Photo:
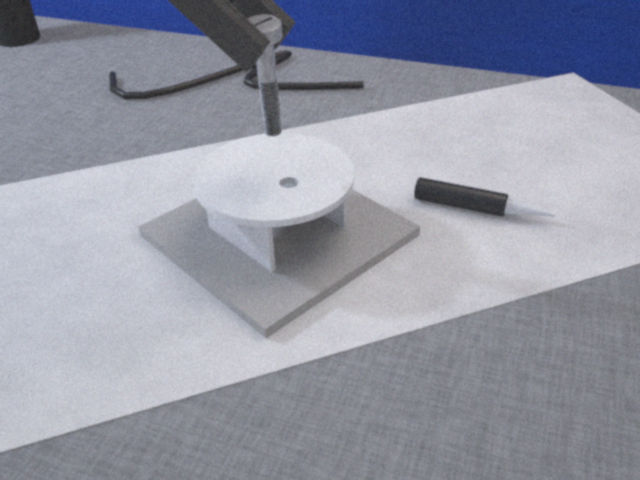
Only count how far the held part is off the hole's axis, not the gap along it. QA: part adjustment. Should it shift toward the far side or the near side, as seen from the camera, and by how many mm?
Near side, 9.0 mm

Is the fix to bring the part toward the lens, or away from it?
Toward the lens, 9.0 mm.

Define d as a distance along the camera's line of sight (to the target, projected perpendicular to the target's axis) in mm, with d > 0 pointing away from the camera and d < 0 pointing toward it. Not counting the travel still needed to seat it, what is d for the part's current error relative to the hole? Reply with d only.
9.0

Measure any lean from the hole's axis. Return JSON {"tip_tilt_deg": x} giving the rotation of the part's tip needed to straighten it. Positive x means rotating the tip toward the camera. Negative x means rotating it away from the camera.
{"tip_tilt_deg": 5}

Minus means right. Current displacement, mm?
6.8 mm

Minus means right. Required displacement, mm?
-6.8 mm

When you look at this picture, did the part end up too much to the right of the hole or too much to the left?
left
